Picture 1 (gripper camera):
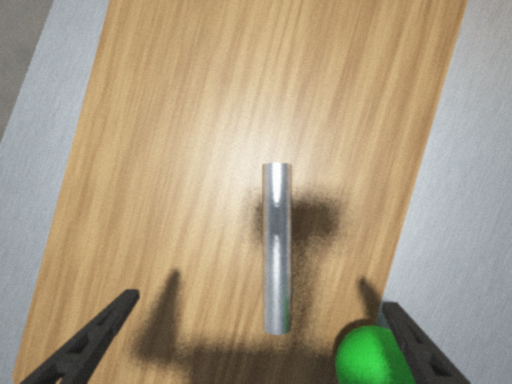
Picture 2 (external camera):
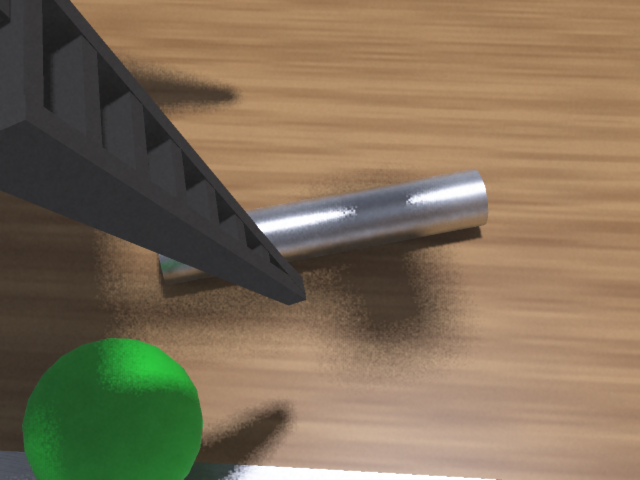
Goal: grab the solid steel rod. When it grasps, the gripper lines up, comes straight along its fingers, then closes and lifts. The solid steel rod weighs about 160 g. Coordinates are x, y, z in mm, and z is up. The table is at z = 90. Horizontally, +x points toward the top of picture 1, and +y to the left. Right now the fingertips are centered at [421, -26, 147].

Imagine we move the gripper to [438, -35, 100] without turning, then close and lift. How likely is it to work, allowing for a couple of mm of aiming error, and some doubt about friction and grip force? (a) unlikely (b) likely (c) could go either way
c

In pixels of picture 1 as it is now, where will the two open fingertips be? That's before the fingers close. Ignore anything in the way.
[191, 236] and [368, 242]
